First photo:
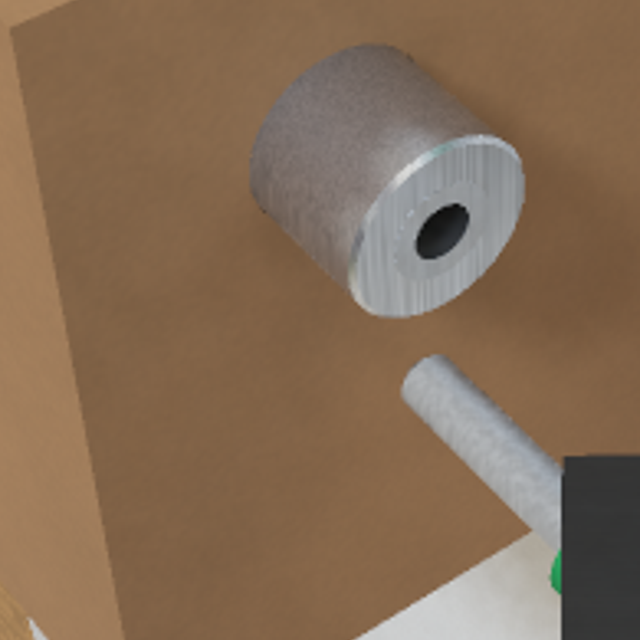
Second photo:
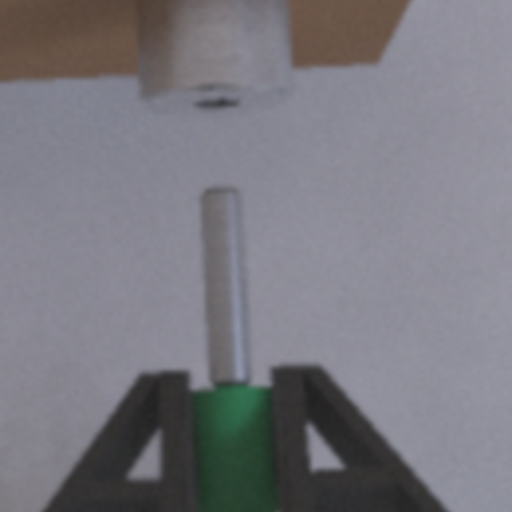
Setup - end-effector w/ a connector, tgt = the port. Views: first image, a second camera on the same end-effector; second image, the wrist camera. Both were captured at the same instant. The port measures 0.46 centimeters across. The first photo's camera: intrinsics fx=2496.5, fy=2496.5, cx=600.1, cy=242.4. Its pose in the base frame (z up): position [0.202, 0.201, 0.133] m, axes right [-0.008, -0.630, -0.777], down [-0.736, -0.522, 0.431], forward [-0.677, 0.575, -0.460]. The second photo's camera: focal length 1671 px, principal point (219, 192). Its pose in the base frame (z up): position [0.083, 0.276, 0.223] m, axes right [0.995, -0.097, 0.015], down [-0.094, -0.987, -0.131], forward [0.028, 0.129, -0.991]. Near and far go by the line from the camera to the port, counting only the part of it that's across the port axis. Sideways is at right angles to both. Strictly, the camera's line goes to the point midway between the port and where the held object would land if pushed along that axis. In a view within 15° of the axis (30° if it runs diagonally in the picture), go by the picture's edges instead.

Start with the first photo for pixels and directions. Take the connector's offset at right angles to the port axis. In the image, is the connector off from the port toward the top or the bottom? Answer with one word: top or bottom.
bottom

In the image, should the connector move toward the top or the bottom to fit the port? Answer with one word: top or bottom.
top

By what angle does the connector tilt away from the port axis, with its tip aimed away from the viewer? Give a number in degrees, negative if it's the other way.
0

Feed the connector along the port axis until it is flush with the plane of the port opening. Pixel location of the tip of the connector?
(336, 290)

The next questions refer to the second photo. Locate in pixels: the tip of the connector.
(221, 189)

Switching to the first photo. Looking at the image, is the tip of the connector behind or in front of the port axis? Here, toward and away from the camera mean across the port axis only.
in front

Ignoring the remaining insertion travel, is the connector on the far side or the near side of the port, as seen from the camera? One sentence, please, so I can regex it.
It is on the near side.

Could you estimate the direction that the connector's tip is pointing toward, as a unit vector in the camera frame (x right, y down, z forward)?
[-0.63, -0.56, 0.54]

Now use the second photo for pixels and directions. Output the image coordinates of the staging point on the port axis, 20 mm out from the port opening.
(227, 309)

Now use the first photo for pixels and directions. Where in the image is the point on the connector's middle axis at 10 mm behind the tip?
(516, 468)

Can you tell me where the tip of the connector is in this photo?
(421, 374)

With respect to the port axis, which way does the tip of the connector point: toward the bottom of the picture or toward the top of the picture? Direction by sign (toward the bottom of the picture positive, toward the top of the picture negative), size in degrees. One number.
0

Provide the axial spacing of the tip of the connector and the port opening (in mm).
9.6 mm

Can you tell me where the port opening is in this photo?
(441, 231)

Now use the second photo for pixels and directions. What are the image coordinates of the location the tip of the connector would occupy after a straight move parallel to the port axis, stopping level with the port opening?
(215, 86)

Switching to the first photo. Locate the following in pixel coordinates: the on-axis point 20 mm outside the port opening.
(628, 405)

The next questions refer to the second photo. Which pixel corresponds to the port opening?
(216, 103)

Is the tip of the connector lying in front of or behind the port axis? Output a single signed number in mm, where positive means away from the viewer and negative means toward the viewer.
-8.7
